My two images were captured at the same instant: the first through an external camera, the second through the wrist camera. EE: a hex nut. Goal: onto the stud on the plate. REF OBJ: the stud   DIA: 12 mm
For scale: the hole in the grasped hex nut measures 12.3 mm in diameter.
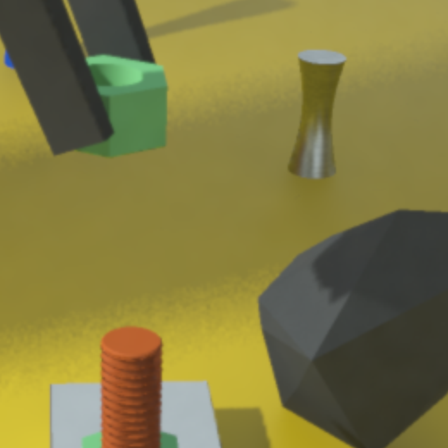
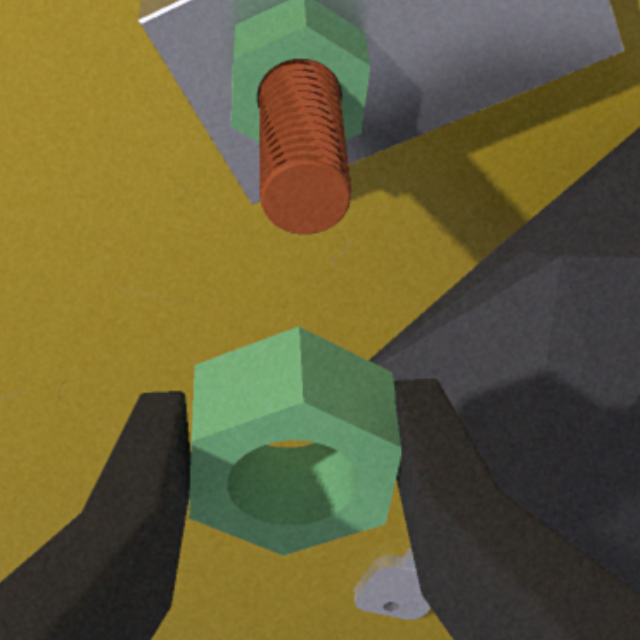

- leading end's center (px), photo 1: (106, 135)
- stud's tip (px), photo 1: (131, 340)
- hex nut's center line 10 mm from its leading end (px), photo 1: (106, 75)
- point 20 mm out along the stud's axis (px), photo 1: (132, 241)
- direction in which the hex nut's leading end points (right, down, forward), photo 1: [-0.05, 0.83, 0.56]
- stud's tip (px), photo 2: (306, 200)
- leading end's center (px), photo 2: (289, 406)
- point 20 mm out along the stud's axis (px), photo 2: (312, 301)
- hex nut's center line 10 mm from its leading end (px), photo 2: (292, 482)
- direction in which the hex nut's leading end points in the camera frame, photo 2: [-0.02, -0.69, 0.72]
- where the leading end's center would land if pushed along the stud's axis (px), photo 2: (280, 177)
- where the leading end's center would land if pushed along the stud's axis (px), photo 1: (107, 344)

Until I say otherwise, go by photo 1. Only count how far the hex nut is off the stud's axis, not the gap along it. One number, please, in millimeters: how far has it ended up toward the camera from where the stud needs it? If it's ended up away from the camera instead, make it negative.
+2 mm

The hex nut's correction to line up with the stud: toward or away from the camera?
Away
